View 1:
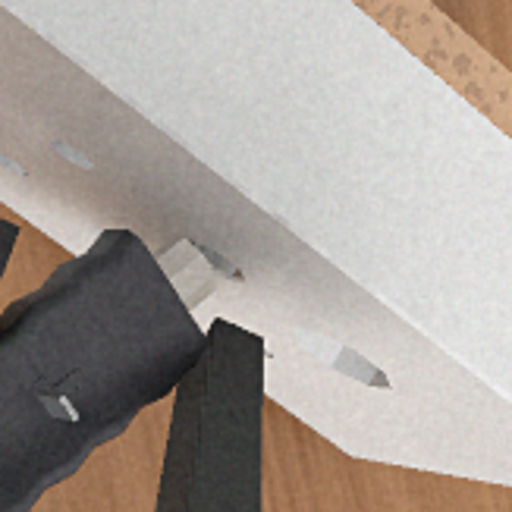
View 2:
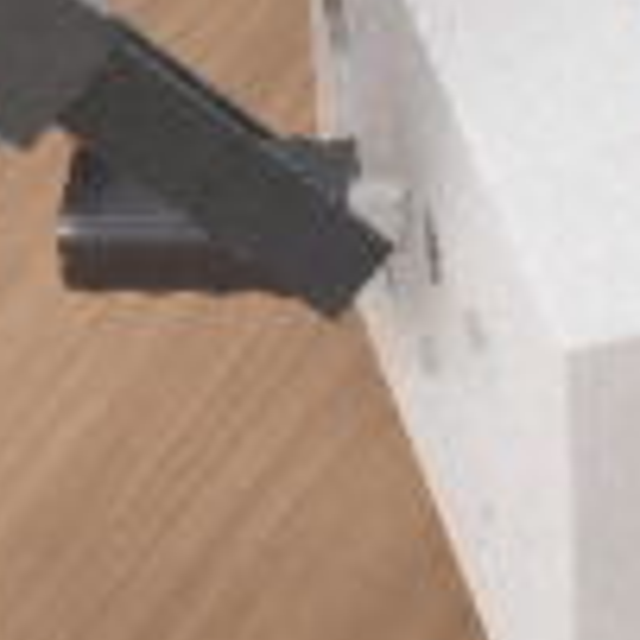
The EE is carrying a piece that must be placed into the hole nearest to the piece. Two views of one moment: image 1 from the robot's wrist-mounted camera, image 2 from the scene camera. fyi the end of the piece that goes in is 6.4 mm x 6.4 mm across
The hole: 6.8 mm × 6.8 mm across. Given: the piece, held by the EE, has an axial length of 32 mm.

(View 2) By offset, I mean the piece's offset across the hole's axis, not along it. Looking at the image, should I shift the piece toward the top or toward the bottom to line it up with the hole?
Shift it toward the bottom of the image.

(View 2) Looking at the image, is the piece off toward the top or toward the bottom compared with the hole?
It's off toward the top of the image.

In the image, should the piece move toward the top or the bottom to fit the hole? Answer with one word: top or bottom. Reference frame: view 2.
bottom

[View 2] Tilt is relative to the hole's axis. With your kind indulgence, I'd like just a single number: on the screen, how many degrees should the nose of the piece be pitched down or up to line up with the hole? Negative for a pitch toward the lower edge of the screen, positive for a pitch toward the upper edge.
+12°

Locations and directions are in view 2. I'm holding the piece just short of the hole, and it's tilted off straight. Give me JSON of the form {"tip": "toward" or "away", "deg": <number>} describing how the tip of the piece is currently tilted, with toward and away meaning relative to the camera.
{"tip": "toward", "deg": 15}
